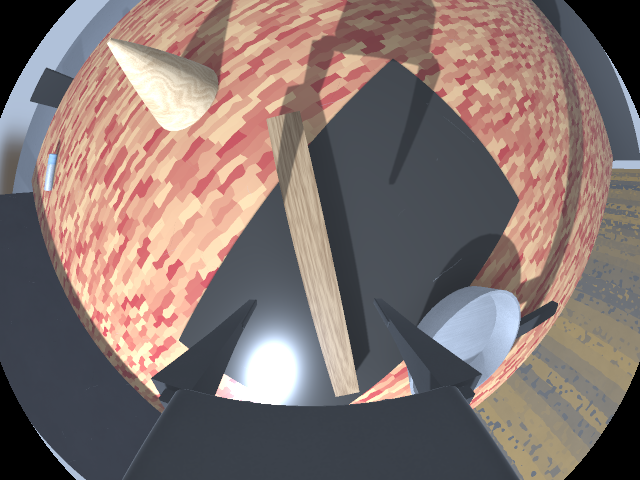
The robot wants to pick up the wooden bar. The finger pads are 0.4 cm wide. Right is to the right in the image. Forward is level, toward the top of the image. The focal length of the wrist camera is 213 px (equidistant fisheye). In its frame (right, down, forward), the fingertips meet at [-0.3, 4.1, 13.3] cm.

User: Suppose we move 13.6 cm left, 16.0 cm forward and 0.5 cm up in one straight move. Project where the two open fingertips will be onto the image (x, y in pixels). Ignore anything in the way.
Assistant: [116, 107] and [181, 79]

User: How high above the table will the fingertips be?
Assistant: 6.7 cm

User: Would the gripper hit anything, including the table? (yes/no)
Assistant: no

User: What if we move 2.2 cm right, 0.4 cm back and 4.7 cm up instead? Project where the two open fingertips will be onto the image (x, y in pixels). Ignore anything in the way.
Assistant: [279, 353] and [434, 341]

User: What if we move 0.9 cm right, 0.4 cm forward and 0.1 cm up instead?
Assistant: [270, 297] and [388, 294]
